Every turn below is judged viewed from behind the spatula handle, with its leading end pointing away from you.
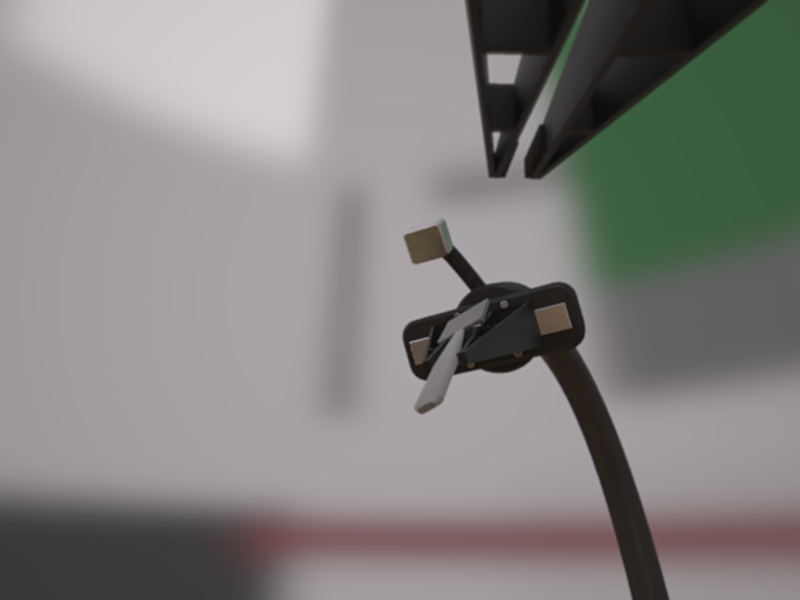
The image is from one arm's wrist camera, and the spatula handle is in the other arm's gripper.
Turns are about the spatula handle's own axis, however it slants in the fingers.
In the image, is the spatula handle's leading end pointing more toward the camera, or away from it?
Toward
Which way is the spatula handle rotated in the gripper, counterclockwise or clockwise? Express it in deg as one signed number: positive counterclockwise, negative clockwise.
-16
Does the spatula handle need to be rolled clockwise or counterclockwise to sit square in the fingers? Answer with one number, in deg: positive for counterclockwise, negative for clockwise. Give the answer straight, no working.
16
